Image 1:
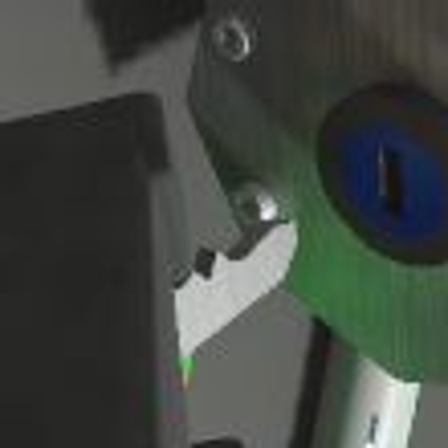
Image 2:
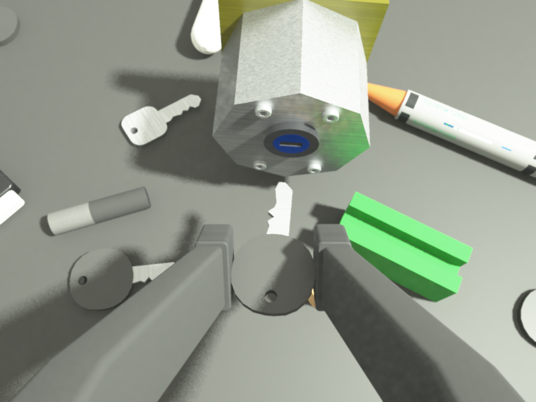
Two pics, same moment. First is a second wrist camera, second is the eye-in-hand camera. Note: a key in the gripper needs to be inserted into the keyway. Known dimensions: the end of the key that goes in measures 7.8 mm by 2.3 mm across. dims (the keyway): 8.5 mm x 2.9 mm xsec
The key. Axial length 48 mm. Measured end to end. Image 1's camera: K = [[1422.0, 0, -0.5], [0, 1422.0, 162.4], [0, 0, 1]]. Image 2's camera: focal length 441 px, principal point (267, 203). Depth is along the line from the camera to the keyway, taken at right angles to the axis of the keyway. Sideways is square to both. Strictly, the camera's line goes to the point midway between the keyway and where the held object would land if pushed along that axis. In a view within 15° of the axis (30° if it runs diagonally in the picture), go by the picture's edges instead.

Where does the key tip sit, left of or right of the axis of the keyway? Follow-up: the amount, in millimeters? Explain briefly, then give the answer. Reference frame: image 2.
Tip at (282, 184), keyway at (291, 144)
Gap along the axis ≈ 16.8 mm
Pushed straight in, it lands at (283, 143)
Its miss has a component of 7.3 px left
Scale that way ≈ 2.65 px/mm
Offset = 7.3 / 2.65 = 2.8 mm
Answer: Left, 2.8 mm
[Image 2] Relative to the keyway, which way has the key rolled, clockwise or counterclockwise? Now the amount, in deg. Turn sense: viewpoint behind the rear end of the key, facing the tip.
Counterclockwise, 4°
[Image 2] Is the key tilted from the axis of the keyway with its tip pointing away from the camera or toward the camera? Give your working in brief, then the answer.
If it were straight, the key would be seen about 65° from end-on
It's seen about 59° from end-on
Its rear end leans 65 - 59 = 6° toward the camera, so its tip points away from the camera
Answer: Away
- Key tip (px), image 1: (286, 229)
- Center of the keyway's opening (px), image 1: (391, 182)
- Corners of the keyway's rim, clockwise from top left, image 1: (378, 144), (400, 151), (404, 218), (382, 211)
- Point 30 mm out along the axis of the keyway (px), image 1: (203, 314)
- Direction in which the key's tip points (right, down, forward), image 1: [0.70, -0.40, 0.59]
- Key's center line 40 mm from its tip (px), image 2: (271, 290)
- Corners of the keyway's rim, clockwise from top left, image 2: (280, 141), (302, 142), (301, 146), (279, 145)
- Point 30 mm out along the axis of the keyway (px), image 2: (288, 218)
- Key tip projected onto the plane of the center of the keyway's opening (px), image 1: (388, 159)
